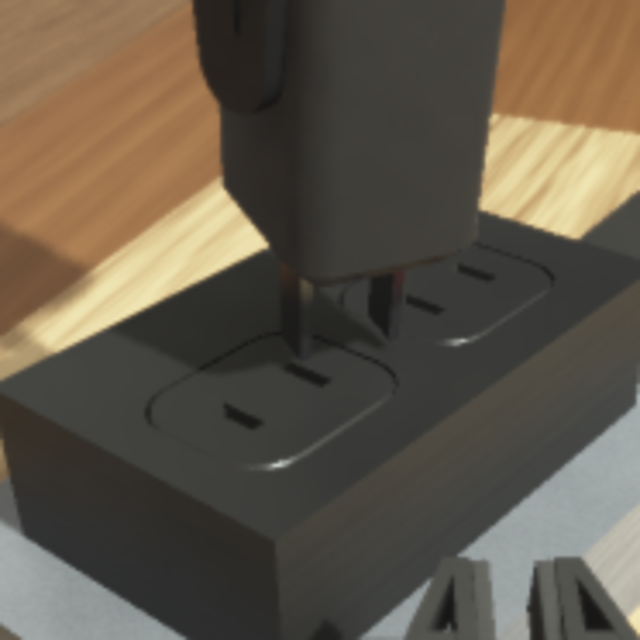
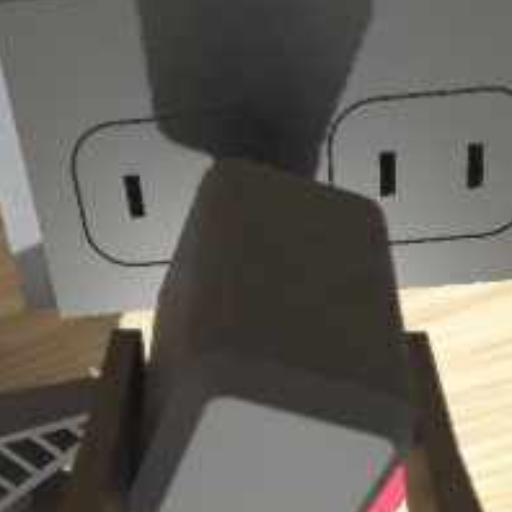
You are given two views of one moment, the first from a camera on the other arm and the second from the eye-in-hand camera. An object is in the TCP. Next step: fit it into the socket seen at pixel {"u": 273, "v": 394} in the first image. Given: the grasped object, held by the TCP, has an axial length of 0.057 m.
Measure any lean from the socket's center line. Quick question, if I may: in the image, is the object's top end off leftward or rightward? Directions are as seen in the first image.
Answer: It is off 3° rightward.

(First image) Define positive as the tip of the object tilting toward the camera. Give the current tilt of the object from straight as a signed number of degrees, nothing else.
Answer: -5

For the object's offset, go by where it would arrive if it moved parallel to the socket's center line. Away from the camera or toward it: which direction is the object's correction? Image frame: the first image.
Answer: Toward the camera.

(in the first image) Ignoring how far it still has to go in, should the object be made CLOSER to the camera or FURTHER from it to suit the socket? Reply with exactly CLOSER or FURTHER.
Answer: CLOSER

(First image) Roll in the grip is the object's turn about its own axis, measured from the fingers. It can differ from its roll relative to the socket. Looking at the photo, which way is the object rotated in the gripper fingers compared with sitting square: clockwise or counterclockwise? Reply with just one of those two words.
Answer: clockwise

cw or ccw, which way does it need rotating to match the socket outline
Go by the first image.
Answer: ccw

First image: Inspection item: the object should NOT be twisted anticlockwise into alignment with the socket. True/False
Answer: False

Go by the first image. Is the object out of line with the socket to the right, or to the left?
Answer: right

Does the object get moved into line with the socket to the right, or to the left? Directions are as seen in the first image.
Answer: left

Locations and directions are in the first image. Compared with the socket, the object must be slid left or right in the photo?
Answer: Left
